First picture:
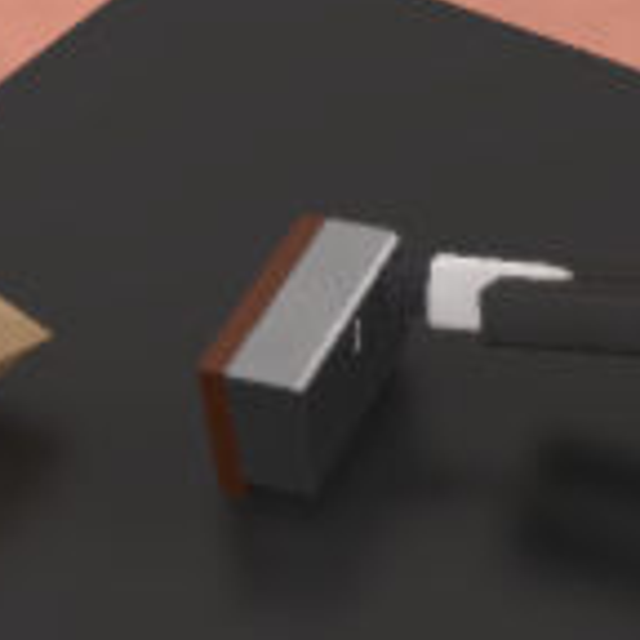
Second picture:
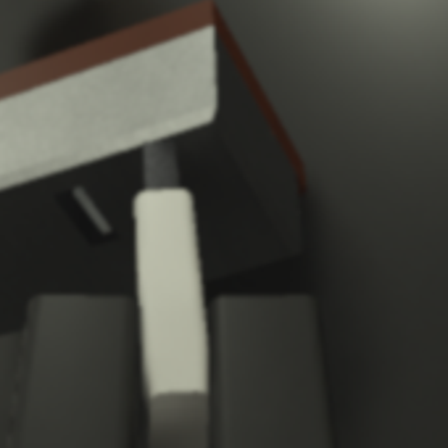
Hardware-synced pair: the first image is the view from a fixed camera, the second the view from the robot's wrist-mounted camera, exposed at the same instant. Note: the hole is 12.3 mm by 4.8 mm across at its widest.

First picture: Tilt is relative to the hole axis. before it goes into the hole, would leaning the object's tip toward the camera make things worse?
yes

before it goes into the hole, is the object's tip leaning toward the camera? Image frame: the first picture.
yes

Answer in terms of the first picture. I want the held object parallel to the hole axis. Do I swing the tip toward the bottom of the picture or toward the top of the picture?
up

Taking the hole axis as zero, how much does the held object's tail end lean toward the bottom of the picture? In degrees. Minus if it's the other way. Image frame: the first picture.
-5

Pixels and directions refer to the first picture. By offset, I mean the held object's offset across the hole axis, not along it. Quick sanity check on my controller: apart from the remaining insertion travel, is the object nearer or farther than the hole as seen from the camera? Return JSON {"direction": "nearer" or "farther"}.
{"direction": "farther"}

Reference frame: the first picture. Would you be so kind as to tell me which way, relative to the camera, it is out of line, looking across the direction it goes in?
Away from the camera

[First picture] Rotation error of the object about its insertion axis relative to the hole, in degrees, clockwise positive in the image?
+25

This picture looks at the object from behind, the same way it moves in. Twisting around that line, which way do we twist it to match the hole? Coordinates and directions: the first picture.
Counterclockwise.
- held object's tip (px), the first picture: (385, 285)
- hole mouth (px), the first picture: (361, 338)
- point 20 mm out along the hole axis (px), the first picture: (441, 354)
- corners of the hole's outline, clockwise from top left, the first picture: (362, 311), (368, 351), (359, 364), (354, 325)
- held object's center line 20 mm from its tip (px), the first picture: (467, 293)
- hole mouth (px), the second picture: (86, 217)
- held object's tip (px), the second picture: (158, 172)
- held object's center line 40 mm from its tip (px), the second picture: (176, 402)
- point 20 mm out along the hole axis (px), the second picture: (77, 327)
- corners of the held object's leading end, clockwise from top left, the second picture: (141, 140), (175, 138), (175, 203), (143, 205)
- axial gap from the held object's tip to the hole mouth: 1 mm
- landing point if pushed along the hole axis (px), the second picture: (159, 169)
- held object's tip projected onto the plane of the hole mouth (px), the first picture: (382, 285)

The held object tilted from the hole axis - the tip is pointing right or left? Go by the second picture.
left

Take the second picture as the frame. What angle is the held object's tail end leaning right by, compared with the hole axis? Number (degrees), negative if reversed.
4
